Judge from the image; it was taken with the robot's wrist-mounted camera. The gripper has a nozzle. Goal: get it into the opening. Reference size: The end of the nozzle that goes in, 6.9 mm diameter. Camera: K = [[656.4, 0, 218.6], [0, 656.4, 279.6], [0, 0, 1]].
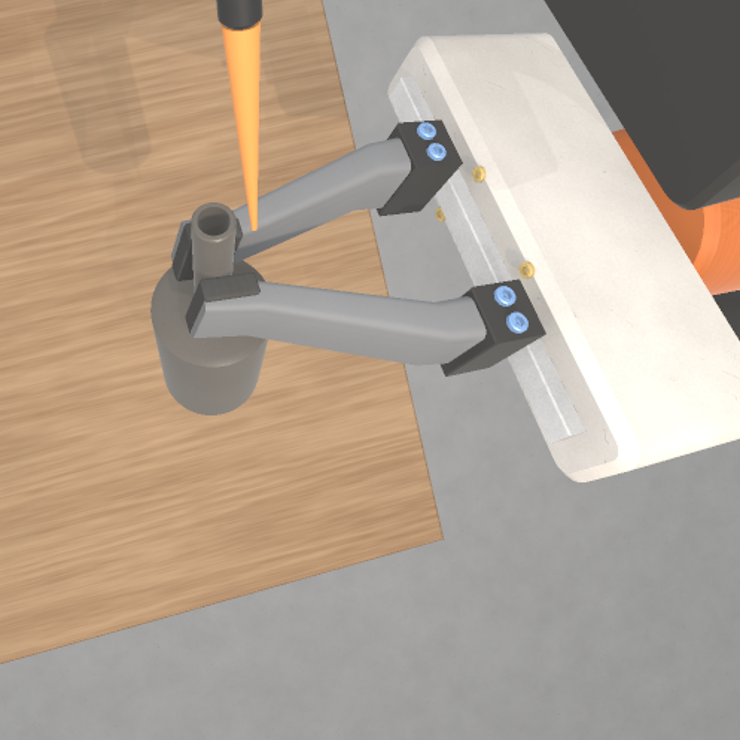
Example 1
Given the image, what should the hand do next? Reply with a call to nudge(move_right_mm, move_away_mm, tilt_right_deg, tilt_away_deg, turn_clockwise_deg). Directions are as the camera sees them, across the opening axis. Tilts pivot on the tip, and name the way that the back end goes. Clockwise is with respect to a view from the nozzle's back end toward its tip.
nudge(-9.4, 1.4, 7, -18, 0)
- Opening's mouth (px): [213, 221]
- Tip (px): [254, 228]
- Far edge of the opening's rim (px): [215, 206]
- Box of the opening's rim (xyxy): [197, 206, 230, 235]
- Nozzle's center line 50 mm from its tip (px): [240, 17]
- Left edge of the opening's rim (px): [197, 220]
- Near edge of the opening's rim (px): [212, 235]
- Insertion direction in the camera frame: [-0.02, 0.41, 0.91]
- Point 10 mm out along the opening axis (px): [214, 198]
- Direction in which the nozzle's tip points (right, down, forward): [0.09, 0.68, 0.73]
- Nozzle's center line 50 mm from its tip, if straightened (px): [274, 77]
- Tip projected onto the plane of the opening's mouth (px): [254, 229]
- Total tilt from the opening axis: 19.3°
